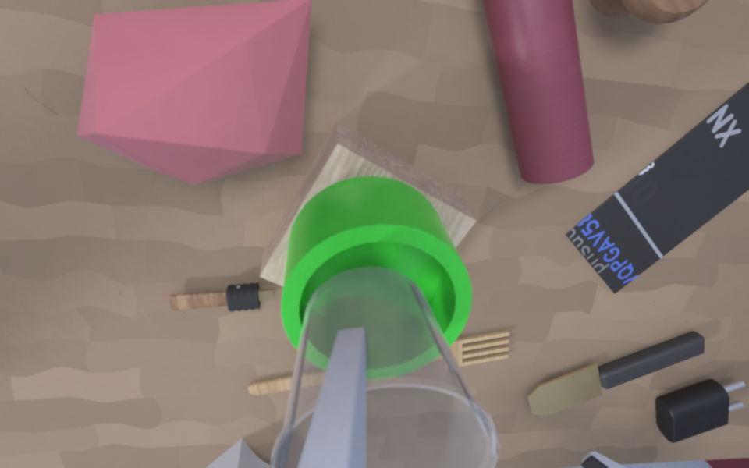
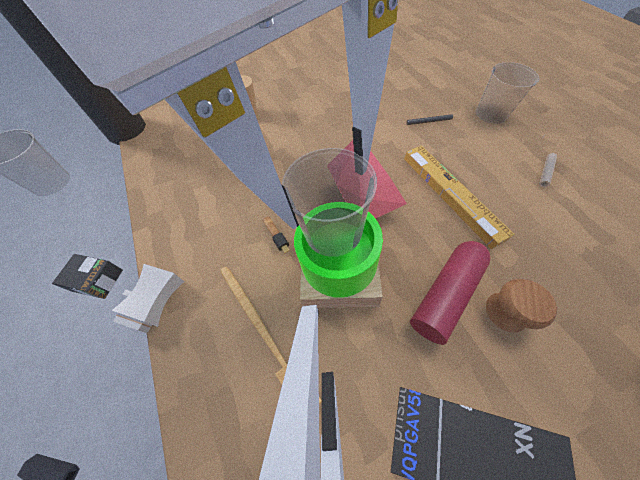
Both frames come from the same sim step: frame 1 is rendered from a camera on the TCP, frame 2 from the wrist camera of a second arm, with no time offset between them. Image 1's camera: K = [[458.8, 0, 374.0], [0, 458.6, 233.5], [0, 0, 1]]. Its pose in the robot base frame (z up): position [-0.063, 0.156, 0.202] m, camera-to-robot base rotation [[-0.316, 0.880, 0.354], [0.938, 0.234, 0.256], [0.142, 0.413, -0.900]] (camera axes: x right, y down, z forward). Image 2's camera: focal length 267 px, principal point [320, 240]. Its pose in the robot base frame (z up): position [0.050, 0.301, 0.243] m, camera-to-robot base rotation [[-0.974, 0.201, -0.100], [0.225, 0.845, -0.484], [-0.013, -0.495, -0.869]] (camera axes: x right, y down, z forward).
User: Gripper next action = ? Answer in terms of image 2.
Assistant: It's lined up and straight, so push it straight in.
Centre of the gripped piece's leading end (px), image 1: [367, 319]
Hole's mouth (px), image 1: [378, 310]
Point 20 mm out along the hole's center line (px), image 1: [385, 350]
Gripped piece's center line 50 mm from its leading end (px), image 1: [384, 449]
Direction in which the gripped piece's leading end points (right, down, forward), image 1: [-0.10, -0.48, 0.87]
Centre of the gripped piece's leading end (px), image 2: [333, 231]
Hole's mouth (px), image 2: [337, 237]
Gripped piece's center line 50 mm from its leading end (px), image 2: [329, 186]
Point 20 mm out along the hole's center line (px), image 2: [336, 222]
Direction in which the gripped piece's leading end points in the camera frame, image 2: [0.09, 0.49, 0.87]
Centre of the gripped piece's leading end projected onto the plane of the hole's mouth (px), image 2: [333, 233]
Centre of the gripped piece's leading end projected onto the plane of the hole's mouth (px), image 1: [366, 312]

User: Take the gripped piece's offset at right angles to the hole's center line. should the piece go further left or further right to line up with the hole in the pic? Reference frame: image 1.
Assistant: further right

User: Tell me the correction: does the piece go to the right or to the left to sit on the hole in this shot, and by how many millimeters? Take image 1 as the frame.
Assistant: To the right, 4.4 millimeters
